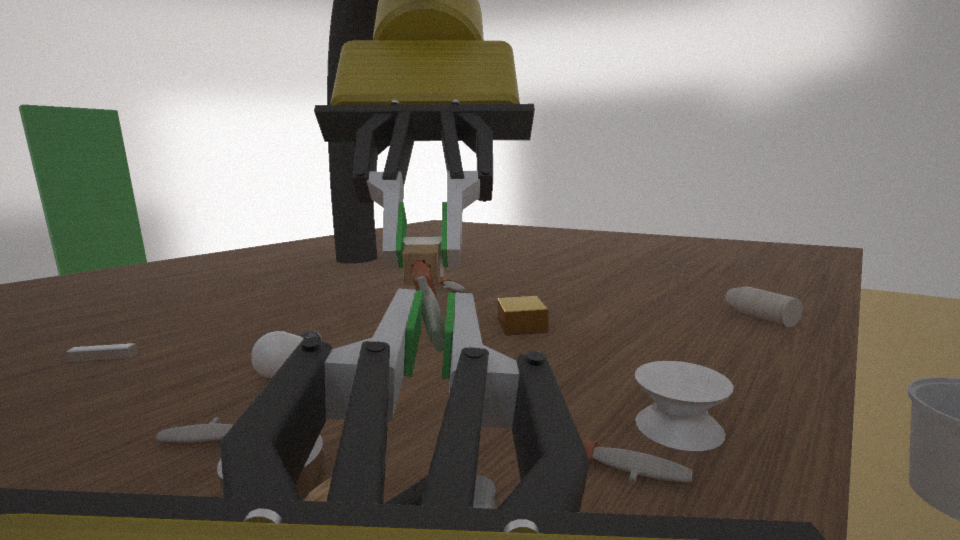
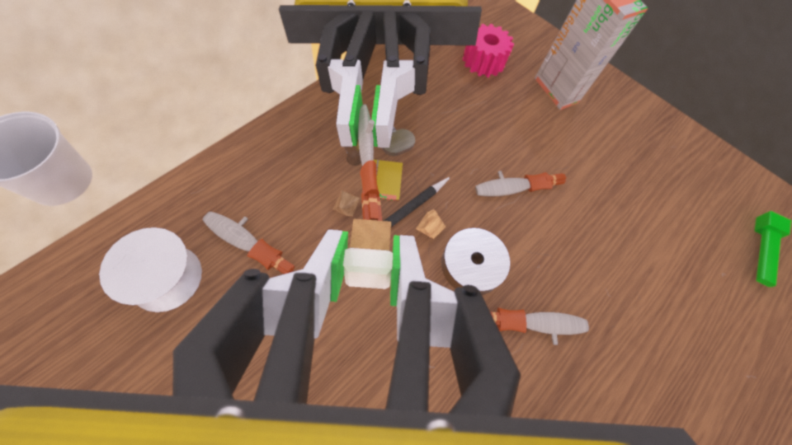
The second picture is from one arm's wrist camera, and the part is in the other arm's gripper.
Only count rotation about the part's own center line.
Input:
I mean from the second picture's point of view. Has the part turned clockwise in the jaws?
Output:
Yes
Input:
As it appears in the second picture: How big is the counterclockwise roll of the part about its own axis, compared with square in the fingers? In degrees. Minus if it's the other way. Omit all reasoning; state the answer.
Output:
-17.7
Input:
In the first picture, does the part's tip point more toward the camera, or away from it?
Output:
Away
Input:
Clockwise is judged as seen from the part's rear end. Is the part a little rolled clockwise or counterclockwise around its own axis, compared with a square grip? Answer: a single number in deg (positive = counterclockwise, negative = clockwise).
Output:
17.7
